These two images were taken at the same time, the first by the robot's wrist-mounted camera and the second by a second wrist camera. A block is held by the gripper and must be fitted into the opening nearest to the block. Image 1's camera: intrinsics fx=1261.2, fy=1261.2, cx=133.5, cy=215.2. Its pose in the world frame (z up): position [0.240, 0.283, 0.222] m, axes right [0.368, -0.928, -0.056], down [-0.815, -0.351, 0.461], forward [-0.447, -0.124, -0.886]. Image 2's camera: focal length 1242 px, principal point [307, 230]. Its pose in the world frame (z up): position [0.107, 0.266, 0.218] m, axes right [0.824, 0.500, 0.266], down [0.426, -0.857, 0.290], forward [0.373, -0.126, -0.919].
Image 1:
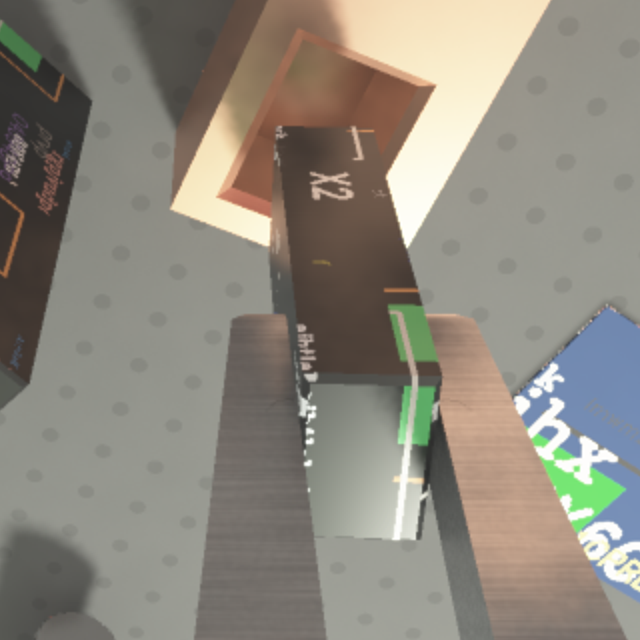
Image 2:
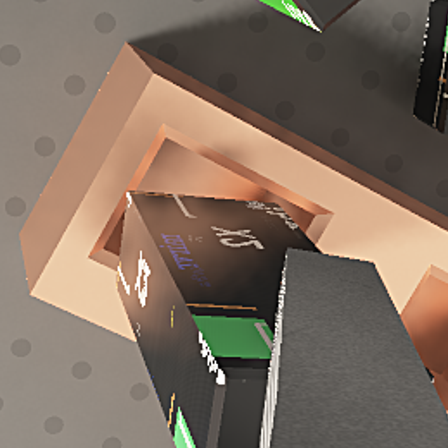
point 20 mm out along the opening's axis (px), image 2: [240, 275]
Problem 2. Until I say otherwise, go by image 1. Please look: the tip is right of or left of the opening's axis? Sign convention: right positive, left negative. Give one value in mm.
-2.1
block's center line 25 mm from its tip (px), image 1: [332, 269]
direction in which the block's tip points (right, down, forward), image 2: [-0.27, -0.29, 0.92]
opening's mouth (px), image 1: [323, 142]
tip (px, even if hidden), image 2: [196, 242]
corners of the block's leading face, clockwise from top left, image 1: [280, 128], [366, 130], [355, 250], [273, 248]
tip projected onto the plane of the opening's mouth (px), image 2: [186, 226]
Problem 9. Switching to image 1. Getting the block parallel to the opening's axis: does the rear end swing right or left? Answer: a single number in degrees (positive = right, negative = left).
0.0
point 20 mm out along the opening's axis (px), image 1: [334, 197]
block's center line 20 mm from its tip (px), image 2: [222, 285]
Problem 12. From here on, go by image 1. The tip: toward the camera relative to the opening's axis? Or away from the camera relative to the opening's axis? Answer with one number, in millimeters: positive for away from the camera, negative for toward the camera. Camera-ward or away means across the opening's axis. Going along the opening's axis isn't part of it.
4.3
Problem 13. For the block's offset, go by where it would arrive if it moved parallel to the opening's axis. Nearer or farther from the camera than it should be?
farther
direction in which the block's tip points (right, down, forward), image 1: [0.06, -0.46, 0.89]
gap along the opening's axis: 8.5 mm
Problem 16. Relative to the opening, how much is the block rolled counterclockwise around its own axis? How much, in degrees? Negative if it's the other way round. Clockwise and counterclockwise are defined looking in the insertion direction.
21.9
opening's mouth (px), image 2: [213, 235]
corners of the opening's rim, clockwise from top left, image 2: [167, 139], [319, 218], [256, 324], [104, 252]
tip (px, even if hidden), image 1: [318, 190]
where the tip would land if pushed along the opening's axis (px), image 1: [315, 168]
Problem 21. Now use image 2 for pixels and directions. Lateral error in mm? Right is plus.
-4.4 mm
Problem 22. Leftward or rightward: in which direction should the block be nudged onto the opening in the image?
Rightward
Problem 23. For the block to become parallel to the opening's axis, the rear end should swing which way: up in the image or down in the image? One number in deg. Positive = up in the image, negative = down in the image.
0.0
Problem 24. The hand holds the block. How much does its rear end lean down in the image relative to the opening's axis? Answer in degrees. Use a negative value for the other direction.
0.0
